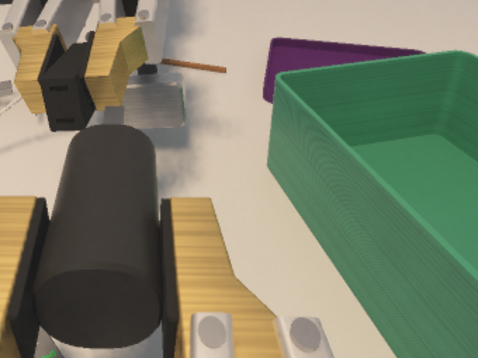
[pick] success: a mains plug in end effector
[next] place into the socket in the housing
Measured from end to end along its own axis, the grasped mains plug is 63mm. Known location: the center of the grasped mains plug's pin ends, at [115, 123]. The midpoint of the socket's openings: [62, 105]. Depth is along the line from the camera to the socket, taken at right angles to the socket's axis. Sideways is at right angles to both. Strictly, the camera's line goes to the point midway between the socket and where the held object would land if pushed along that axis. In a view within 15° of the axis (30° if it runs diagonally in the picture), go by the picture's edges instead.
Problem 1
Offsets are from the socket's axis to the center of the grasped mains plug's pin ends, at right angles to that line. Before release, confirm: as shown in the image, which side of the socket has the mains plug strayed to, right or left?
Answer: Right
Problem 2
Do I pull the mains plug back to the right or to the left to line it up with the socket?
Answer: left
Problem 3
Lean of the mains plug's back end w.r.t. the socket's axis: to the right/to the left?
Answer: Right
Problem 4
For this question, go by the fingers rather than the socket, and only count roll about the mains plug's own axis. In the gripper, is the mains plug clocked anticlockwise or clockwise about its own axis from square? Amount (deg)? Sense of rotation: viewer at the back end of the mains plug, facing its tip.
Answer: 0°
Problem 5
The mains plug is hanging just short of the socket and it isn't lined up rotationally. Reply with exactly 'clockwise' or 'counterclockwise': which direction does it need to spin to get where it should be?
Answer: counterclockwise
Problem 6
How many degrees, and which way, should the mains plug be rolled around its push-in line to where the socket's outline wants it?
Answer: 8° counterclockwise.
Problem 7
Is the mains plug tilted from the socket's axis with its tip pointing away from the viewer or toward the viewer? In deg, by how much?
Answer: 1° toward
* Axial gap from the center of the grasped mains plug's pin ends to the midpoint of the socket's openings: 6.3 mm
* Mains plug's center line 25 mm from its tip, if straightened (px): [97, 168]
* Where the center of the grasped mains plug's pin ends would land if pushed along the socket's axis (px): [118, 114]
